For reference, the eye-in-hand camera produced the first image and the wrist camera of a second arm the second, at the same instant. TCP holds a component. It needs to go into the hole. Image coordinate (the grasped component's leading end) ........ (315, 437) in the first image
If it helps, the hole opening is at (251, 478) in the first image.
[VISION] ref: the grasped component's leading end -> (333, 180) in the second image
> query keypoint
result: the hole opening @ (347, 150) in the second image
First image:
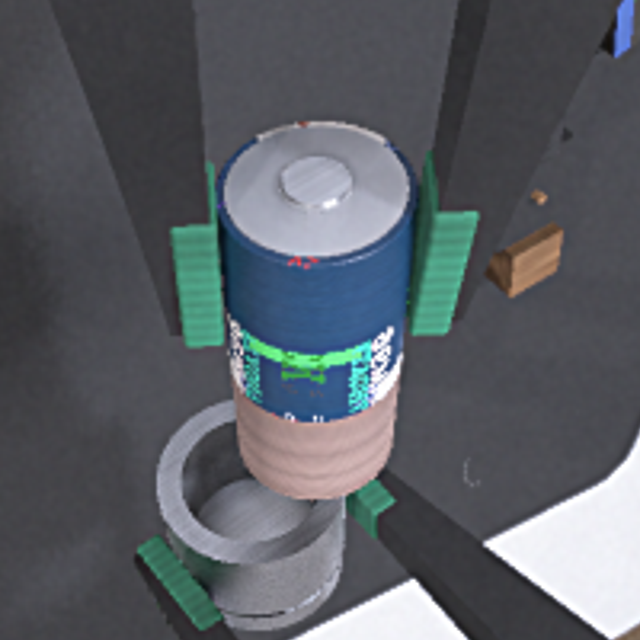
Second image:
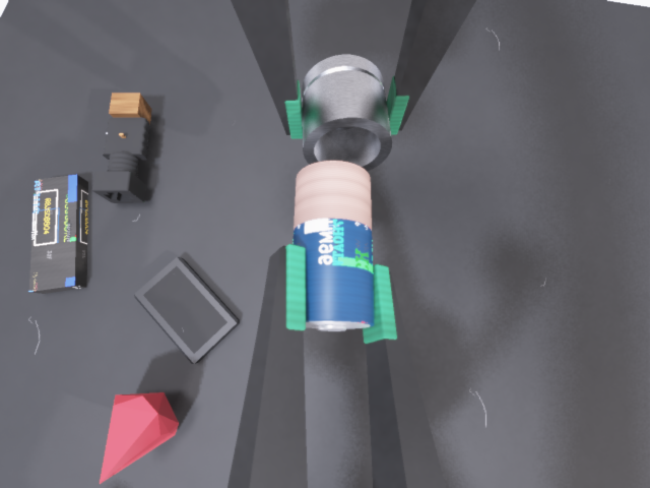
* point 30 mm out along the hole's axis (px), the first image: (240, 384)
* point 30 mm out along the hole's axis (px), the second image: (352, 215)
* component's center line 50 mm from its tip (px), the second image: (331, 325)
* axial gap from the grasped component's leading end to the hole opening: 21.6 mm
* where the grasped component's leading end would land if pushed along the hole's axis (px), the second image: (330, 131)
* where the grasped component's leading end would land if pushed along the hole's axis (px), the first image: (315, 500)
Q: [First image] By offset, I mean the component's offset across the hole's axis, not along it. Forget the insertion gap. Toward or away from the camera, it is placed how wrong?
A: Too much toward the camera
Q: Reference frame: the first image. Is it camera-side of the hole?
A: Yes.
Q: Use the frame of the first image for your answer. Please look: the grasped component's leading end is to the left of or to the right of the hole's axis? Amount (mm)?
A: right, 11.9 mm
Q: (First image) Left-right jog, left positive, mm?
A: 11.9 mm
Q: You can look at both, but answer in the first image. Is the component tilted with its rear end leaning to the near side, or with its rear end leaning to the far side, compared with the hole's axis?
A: far side
